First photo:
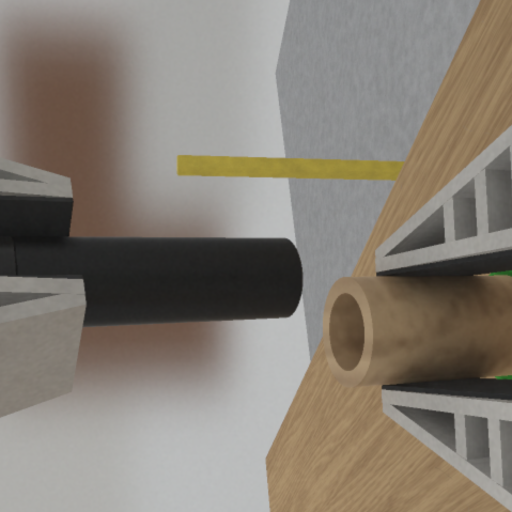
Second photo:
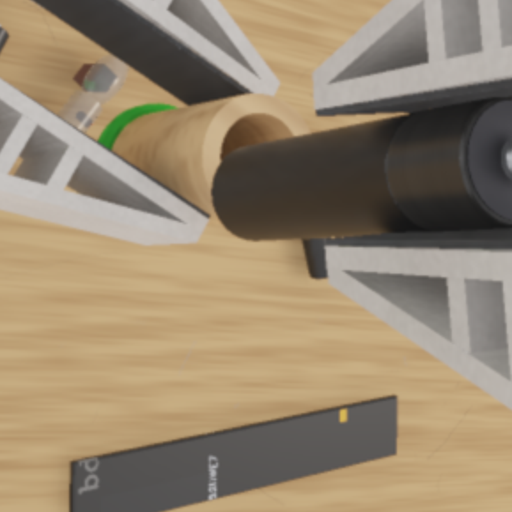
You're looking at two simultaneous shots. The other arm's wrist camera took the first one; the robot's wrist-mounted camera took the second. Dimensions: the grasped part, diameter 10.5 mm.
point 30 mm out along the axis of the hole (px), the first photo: (130, 341)
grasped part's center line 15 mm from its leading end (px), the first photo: (176, 280)
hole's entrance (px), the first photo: (346, 331)
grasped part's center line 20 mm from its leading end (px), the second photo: (351, 181)
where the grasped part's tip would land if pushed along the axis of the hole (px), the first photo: (355, 277)
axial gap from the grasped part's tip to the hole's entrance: 10.1 mm
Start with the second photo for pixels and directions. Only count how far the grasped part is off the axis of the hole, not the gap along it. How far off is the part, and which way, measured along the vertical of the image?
4.0 mm toward the bottom
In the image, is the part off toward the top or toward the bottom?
Bottom
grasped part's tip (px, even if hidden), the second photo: (252, 193)
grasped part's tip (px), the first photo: (287, 277)
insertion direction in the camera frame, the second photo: [-0.45, 0.09, 0.89]
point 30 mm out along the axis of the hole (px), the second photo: (413, 142)
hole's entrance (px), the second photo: (260, 158)
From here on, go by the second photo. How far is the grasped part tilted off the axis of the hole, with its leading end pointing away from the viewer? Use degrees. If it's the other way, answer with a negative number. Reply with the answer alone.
+1
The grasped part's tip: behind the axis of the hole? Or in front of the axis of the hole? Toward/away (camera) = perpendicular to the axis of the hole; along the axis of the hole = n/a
in front
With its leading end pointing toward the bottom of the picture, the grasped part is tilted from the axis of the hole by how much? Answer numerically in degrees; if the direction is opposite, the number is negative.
+2
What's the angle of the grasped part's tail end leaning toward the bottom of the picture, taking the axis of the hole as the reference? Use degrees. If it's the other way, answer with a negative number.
-2
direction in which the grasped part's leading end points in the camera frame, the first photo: [0.89, -0.02, 0.45]
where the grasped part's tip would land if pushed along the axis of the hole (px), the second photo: (209, 195)
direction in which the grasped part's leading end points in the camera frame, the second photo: [-0.43, 0.12, 0.90]
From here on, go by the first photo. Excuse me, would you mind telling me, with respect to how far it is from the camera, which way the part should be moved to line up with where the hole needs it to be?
Farther from the camera
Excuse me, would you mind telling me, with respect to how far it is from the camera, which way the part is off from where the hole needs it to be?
Too near the camera
